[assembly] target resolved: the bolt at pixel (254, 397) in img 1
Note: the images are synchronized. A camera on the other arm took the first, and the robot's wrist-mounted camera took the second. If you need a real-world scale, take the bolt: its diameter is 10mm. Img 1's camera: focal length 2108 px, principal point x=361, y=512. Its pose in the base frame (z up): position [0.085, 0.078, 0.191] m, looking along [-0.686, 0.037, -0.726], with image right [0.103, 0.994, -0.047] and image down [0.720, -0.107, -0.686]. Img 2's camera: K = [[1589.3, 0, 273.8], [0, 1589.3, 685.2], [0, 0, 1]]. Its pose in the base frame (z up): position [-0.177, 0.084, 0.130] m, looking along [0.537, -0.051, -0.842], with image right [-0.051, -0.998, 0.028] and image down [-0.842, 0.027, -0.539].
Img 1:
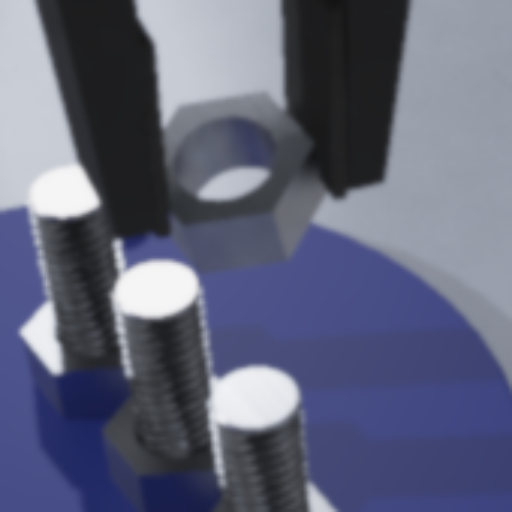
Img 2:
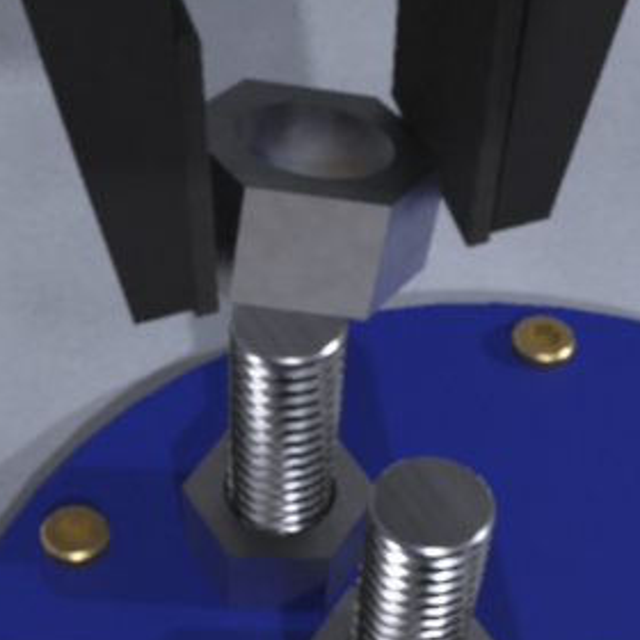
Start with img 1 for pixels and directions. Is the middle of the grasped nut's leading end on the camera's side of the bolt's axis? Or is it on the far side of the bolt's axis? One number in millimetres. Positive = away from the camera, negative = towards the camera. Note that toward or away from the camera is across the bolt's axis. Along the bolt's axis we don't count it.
11.0
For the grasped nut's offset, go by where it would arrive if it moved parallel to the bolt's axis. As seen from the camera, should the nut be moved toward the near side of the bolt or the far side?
near
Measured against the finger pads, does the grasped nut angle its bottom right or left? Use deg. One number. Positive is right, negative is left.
14
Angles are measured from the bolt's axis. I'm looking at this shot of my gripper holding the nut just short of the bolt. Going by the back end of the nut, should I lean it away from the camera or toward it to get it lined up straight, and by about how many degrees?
Away from the camera, 13°
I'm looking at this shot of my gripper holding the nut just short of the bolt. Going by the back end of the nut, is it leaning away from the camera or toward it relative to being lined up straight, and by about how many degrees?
Toward the camera, 13°
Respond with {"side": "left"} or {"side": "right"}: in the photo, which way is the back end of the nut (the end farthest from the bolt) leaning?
{"side": "left"}
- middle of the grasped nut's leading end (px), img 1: x=241, y=208
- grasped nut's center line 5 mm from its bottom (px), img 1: x=231, y=178
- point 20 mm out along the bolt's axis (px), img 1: x=238, y=253
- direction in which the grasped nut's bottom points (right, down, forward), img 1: [0.16, 0.49, 0.86]
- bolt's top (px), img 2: x=288, y=318
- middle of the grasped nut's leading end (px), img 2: x=294, y=254
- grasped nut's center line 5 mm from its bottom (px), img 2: x=306, y=188
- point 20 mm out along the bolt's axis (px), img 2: x=298, y=115
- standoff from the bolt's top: 17.0 mm
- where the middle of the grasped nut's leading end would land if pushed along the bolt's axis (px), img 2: x=286, y=419
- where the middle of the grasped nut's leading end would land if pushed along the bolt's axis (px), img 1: x=255, y=329
